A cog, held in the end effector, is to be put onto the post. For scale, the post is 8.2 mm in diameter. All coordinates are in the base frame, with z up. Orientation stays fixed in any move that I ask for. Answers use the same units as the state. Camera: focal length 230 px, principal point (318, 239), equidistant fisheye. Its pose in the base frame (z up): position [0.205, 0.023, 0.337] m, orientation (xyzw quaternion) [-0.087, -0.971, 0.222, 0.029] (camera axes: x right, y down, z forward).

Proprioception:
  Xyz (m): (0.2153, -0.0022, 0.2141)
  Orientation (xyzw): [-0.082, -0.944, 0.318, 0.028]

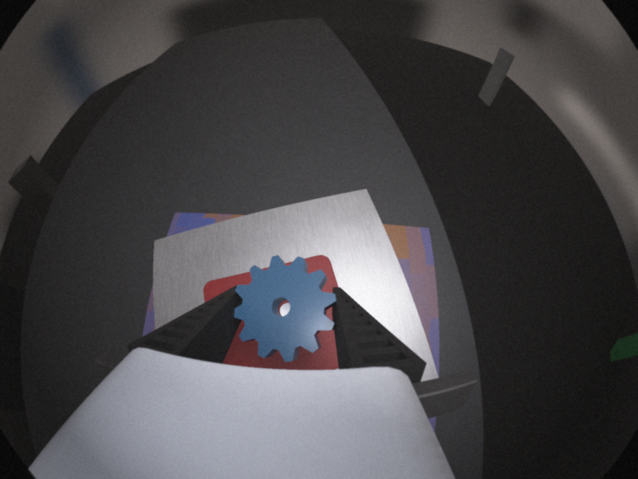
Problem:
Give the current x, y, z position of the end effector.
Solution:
(0.2153, -0.0022, 0.2141)
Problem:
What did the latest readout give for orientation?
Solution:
[-0.082, -0.944, 0.318, 0.028]
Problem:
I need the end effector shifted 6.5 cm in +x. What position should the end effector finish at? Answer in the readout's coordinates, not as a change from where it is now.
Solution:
(0.2803, -0.0022, 0.2141)
